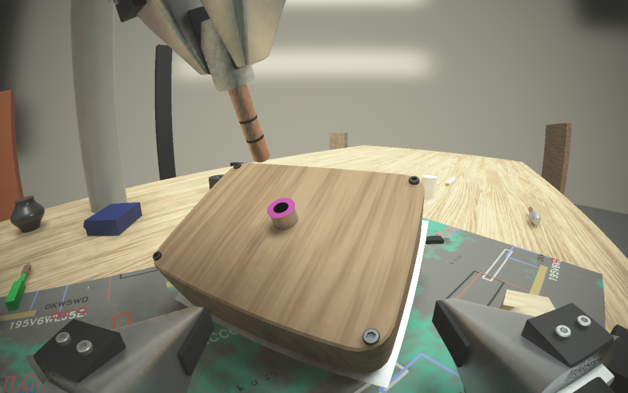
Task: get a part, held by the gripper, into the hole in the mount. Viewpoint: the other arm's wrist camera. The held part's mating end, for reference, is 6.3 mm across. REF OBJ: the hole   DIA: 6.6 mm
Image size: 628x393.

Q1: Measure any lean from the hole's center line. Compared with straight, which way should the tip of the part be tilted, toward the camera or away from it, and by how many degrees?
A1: Toward the camera, 3°
